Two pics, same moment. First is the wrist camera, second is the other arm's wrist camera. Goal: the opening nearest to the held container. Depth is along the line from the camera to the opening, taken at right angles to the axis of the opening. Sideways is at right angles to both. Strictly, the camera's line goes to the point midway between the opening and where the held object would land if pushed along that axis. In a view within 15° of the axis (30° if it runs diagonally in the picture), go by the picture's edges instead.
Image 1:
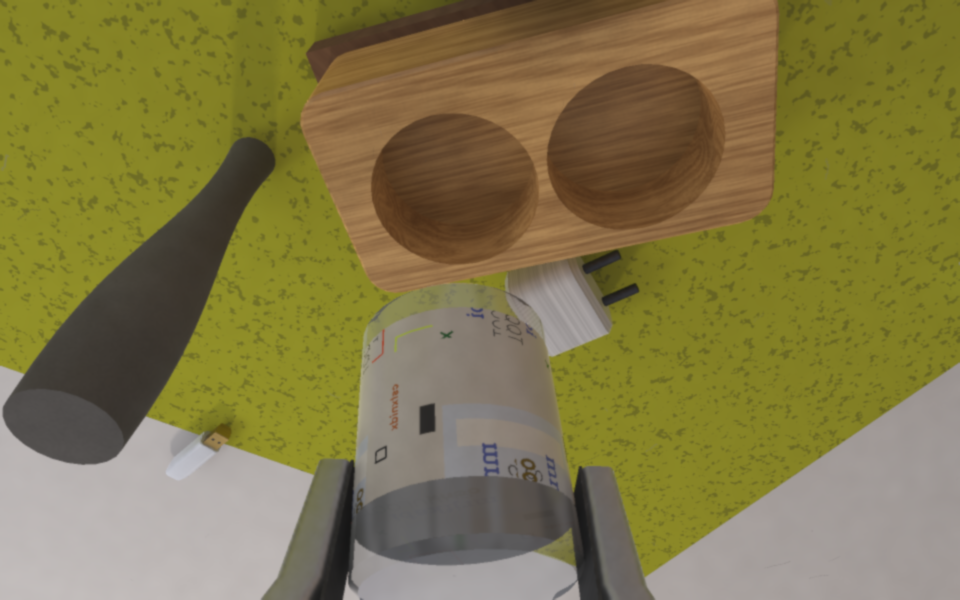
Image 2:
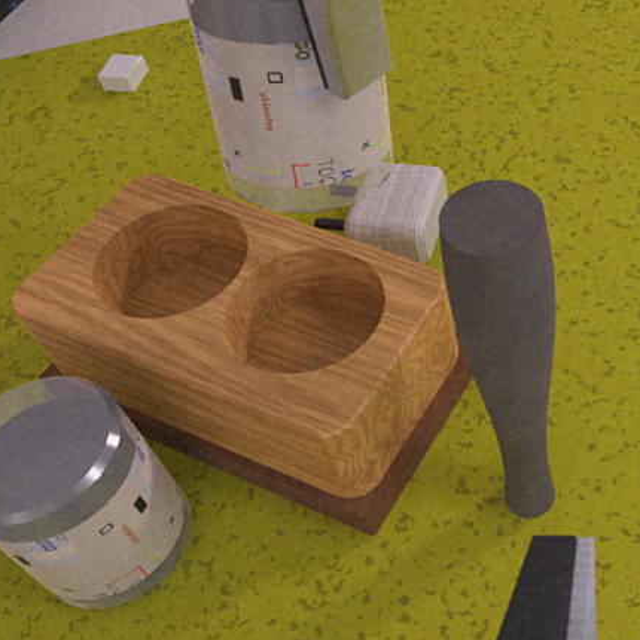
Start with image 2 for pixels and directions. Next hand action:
Swing the held container's tail end 8 deg left and 9 deg towards the camera, pivoting on its leading end. Shift the held container 15.7 mm left and 9.3 mm towards the camera. Then guide it straight in.
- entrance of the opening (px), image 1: (455, 195)
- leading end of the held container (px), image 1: (454, 338)
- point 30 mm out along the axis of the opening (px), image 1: (450, 249)
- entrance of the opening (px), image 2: (305, 308)
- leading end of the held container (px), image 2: (312, 171)
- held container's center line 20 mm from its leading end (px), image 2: (302, 109)
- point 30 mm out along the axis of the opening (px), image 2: (279, 244)
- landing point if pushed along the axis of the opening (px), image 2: (345, 271)
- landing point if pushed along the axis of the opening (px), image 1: (460, 246)

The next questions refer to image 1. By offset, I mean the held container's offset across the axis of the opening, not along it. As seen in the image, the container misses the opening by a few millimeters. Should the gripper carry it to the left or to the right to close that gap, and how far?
To the left, 2.7 mm

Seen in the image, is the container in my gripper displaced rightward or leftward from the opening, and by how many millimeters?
Rightward, 2.7 mm
